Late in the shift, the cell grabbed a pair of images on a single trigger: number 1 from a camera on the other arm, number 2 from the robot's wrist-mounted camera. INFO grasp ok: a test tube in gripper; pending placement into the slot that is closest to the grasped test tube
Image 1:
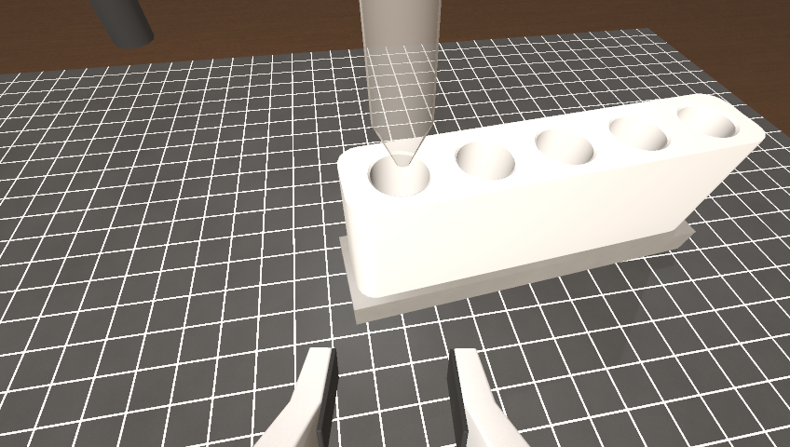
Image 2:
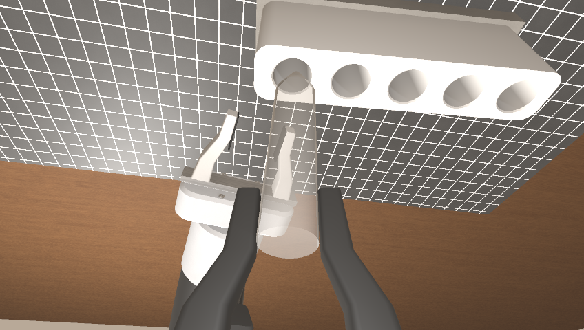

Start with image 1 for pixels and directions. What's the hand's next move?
Swing the test tube's back end 2° right, pivoting on its leading end. Shift the test tube 1.1 mm left and 3.5 mm toward the camera. Then guide it straight in.
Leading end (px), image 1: [402, 162]
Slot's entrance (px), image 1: [400, 172]
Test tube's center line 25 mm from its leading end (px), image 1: [402, 111]
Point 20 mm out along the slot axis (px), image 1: [401, 134]
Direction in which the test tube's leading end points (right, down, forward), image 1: [0.03, 0.63, 0.78]
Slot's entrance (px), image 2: [292, 77]
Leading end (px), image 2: [296, 75]
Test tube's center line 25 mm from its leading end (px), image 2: [295, 97]
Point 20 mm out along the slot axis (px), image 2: [292, 95]
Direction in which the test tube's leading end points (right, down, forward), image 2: [0.04, -0.72, 0.69]
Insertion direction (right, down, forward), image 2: [0.00, -0.74, 0.67]
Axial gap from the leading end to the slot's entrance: 2.6 mm
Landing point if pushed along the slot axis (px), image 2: [296, 73]
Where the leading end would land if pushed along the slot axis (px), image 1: [402, 167]
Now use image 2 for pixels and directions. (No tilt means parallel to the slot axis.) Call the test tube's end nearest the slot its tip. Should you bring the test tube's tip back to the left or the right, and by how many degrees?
The left, 2°
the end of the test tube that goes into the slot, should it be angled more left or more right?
left
